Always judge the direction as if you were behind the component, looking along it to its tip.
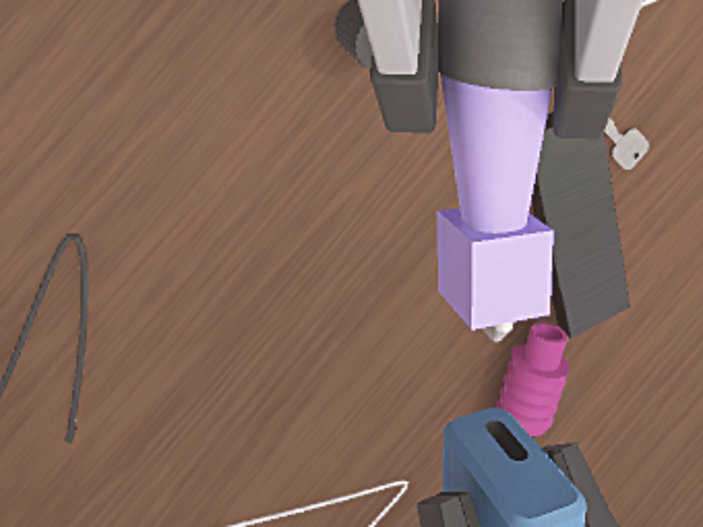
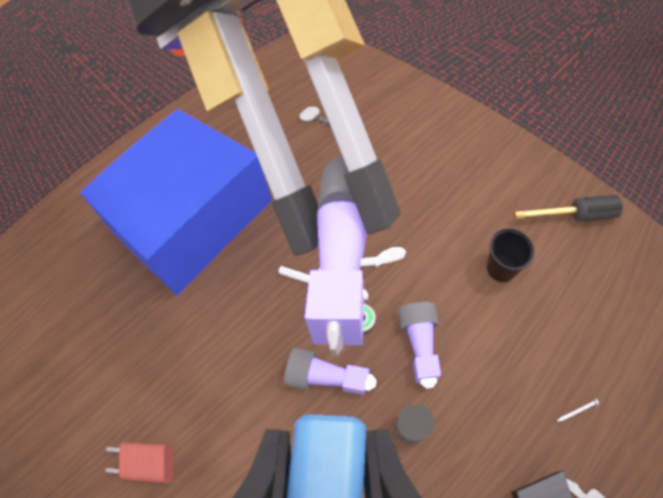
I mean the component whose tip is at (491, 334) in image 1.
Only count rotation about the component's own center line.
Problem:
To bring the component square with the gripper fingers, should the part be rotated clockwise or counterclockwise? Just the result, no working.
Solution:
Clockwise

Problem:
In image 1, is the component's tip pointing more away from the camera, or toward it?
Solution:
Away
